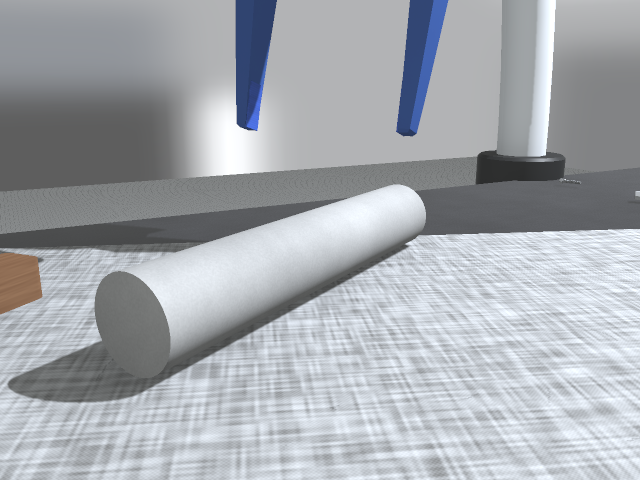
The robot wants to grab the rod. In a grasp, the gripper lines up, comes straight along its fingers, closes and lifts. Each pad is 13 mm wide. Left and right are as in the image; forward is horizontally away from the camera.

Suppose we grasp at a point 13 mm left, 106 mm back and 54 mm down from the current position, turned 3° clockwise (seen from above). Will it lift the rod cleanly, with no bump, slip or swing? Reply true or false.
true
